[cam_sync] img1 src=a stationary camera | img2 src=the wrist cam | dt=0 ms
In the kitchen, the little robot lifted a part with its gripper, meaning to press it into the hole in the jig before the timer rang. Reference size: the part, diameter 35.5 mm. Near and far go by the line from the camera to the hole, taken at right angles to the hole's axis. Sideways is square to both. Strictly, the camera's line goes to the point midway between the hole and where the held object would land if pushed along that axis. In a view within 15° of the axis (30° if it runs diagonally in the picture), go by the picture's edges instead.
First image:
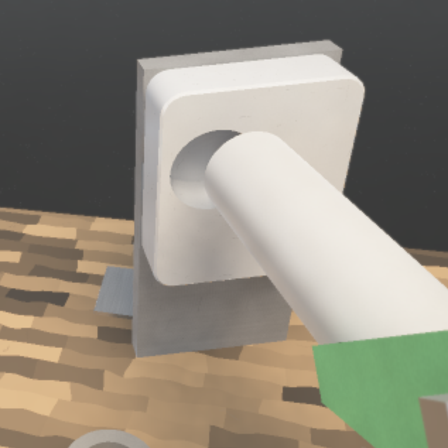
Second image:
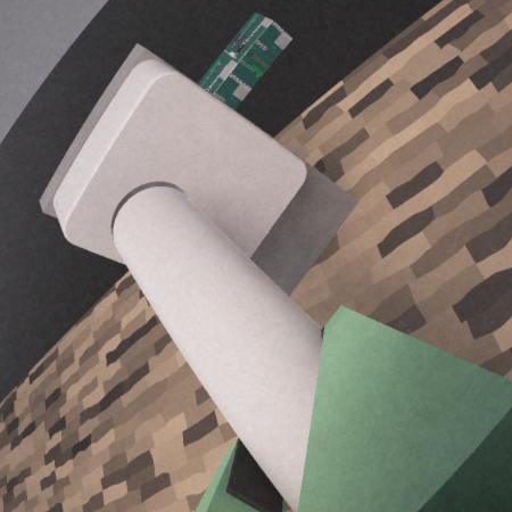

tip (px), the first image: (247, 172)
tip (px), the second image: (155, 227)
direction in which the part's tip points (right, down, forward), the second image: [-0.56, -0.47, 0.68]
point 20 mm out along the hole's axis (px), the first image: (230, 194)
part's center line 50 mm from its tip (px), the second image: (205, 291)
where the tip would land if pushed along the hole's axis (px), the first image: (227, 146)
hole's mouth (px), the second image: (152, 221)
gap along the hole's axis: 23 mm
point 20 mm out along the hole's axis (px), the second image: (168, 243)

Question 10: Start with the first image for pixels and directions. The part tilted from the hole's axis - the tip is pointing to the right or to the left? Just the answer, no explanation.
left
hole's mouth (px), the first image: (214, 170)
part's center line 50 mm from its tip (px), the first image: (310, 241)
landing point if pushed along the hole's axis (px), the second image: (138, 203)

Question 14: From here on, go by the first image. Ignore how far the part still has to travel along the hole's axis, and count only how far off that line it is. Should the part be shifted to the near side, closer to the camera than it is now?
No

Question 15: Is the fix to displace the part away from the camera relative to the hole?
Yes

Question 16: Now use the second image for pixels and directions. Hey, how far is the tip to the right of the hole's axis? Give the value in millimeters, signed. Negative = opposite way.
-1
